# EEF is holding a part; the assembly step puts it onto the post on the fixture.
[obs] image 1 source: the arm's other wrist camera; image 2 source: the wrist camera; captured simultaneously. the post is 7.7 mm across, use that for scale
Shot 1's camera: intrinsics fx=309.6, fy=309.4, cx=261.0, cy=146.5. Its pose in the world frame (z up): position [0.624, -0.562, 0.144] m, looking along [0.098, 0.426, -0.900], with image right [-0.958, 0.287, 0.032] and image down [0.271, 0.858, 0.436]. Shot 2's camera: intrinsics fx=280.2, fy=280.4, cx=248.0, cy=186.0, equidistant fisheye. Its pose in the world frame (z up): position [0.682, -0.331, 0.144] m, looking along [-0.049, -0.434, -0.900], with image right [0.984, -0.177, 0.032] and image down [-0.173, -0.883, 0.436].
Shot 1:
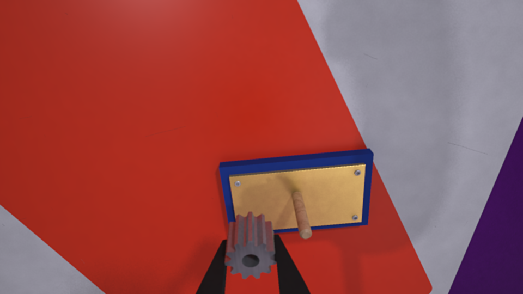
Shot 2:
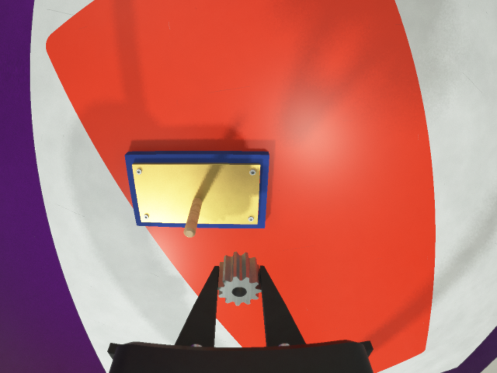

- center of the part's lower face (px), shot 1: [250, 230]
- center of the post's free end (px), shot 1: [306, 235]
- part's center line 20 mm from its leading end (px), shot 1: [250, 257]
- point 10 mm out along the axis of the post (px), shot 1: [308, 247]
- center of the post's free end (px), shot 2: [189, 233]
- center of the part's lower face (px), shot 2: [239, 266]
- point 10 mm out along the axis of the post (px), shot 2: [186, 243]
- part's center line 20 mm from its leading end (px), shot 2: [239, 289]
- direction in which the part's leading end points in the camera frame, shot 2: [-0.03, -0.44, 0.90]
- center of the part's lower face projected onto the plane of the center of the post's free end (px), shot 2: [239, 255]
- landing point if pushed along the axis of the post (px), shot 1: [250, 217]
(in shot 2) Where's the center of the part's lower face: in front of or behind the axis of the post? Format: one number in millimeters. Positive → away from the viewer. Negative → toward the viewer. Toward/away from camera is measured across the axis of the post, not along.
13.3
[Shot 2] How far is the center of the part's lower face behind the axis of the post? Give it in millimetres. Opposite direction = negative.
13.3
